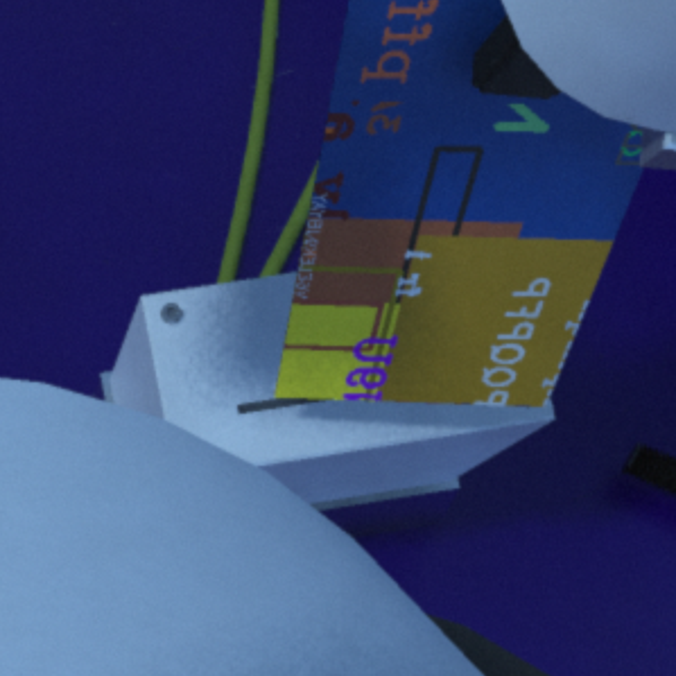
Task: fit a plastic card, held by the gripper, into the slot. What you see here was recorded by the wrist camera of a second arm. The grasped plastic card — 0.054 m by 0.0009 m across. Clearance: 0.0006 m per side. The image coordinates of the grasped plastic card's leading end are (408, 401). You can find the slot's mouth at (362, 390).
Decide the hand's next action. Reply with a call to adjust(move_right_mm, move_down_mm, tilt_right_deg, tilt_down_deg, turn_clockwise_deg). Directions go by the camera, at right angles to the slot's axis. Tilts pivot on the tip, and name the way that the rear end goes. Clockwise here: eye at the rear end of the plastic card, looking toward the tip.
adjust(-4.2, -7.3, 3, 32, -15)
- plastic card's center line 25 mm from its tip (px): (438, 300)
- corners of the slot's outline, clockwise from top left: (237, 404), (483, 366), (485, 375), (239, 414)
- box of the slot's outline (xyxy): [237, 366, 485, 414]
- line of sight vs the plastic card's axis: 51 degrees
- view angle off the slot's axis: 25 degrees
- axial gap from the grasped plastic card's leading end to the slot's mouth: 1.6 cm
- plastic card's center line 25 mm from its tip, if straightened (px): (456, 361)
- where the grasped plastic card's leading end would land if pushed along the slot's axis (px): (382, 422)
